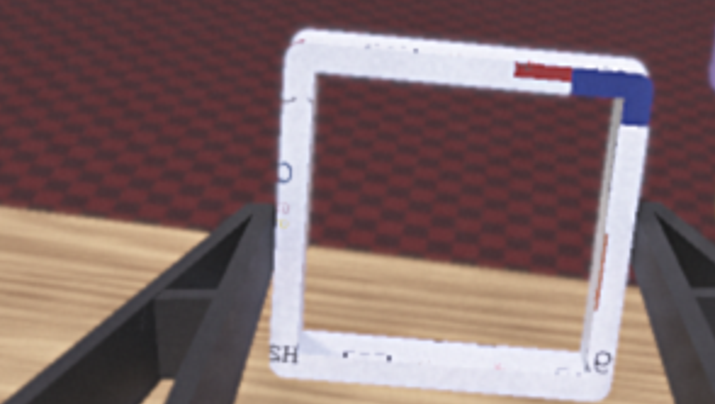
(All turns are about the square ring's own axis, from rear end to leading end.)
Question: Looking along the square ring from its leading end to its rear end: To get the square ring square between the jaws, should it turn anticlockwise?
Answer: No
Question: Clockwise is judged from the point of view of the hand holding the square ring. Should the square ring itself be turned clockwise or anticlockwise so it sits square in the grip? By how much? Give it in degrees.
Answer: 5.5 degrees anticlockwise
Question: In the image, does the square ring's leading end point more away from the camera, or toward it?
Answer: Away
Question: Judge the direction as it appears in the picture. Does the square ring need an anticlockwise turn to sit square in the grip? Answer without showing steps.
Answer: Yes
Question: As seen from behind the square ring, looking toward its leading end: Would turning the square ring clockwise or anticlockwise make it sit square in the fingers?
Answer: Anticlockwise
